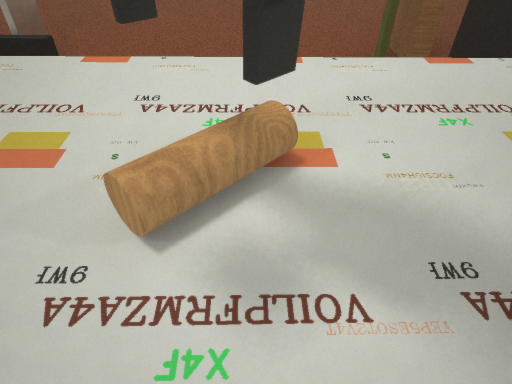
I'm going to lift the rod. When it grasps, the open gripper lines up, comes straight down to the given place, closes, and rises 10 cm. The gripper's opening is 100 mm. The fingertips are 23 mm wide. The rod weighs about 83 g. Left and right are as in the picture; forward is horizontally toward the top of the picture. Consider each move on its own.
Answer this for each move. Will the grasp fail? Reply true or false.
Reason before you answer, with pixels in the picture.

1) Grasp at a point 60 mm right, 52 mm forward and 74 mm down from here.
Open fingertips: (248, 101) and (349, 151)
Their height above the table: 16 mm
Way in: clear.
Between the pads: nothing. They close 5 mm to the side of it.
Answer: true

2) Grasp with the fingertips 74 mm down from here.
Open fingertips: (161, 133) and (259, 204)
Their height above the table: 16 mm
Way in: clear.
The fingers overlap it by 22 mm from their tips.
Width at the pads: 38 mm
Once gripped, the pads press on it head-on.
Weight: about 83 g
Center of mass: (211, 160), 4 mm horizontally from the middle of where it's gripped
The pads can hold that.
Answer: false

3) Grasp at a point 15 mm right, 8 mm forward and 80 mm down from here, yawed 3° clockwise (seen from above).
Open fingertips: (189, 134) and (282, 205)
Their height above the table: 10 mm
Way in: clear.
The fingers overlap it by 28 mm from their tips.
Width at the pads: 38 mm
Once gripped, the pads press on it head-on.
Weight: about 83 g
Center of mass: (211, 160), 13 mm horizontally from the middle of where it's gripped
The pads can hold that.
Answer: false
